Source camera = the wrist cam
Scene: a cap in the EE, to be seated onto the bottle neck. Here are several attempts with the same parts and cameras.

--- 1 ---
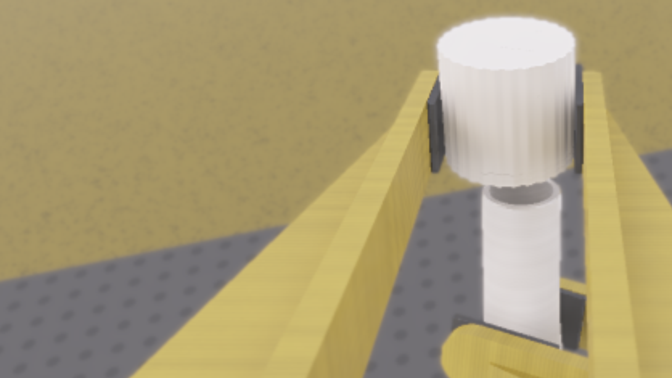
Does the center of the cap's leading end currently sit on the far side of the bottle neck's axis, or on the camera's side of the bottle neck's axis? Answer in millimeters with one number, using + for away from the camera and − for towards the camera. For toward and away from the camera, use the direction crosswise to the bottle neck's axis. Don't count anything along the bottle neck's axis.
-0.8

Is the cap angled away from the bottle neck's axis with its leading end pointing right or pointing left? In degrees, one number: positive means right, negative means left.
1

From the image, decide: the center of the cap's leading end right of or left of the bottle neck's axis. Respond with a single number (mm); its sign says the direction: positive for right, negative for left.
-1.6

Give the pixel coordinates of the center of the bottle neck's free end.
(521, 189)

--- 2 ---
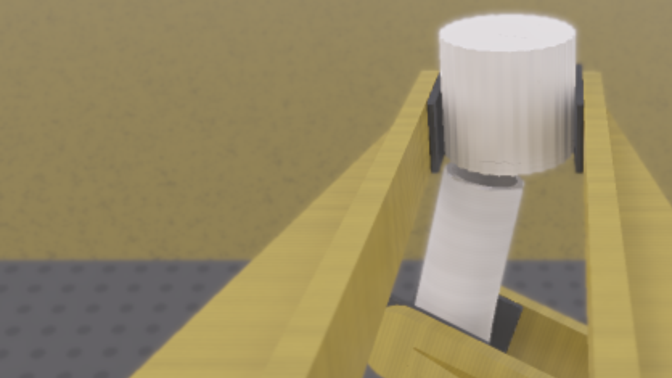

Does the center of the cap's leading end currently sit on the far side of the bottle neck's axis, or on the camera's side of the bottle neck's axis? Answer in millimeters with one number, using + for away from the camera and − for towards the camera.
1.0

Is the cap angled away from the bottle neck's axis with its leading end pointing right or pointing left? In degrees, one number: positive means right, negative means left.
13

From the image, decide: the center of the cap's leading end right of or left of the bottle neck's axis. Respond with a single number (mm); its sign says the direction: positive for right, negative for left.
2.8

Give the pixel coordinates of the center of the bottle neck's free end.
(484, 174)

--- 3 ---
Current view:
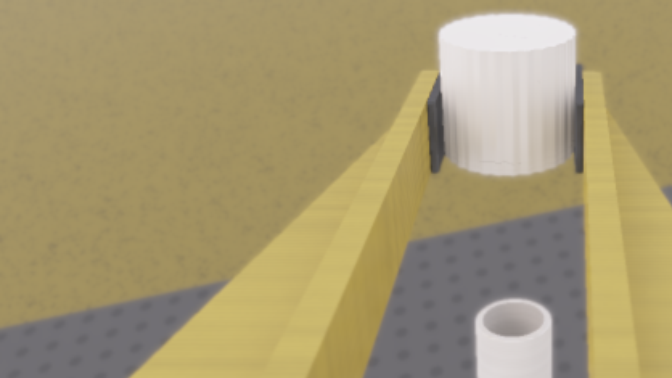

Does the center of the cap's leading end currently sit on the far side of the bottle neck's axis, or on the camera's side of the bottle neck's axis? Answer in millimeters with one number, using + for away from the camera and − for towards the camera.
0.0

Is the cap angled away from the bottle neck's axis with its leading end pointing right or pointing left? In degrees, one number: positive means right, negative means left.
0

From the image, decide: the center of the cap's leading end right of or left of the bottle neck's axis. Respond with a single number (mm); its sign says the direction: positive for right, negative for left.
0.0

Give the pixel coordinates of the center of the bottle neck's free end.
(513, 319)

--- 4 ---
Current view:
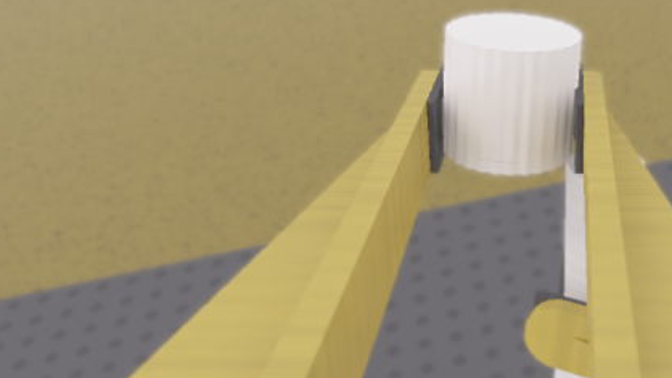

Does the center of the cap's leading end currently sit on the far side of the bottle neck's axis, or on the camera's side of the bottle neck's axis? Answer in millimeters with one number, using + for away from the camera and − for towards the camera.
-2.3

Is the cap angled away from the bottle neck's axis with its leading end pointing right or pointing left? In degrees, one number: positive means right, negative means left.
-4

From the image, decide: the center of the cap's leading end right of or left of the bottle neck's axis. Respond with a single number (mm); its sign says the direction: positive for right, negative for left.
-14.6

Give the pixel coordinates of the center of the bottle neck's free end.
(605, 162)

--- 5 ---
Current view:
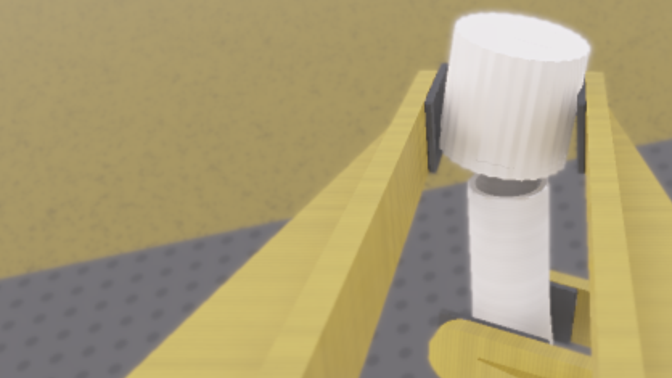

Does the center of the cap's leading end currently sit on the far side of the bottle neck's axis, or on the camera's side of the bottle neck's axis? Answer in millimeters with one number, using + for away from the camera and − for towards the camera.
1.5

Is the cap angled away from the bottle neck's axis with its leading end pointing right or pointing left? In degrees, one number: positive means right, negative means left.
-11

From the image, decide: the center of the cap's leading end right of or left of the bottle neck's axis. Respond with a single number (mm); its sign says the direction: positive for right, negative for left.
-0.7

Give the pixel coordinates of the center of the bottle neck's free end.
(508, 181)

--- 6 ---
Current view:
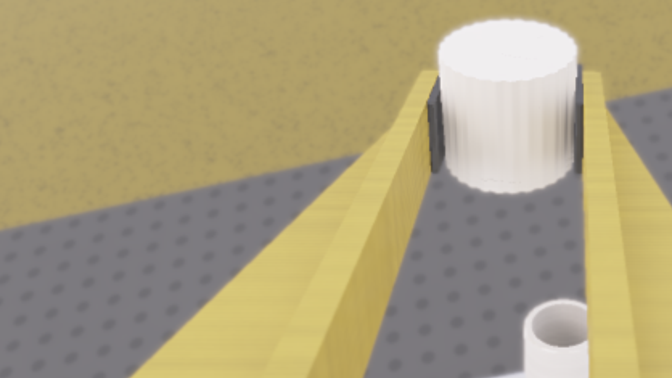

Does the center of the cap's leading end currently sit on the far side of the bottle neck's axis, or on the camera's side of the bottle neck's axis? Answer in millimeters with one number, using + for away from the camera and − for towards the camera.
9.5

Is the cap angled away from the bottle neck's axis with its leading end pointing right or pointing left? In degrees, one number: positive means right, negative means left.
-1

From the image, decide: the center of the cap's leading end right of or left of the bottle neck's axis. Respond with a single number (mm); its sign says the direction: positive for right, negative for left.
-7.7

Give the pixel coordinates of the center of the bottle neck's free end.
(563, 324)
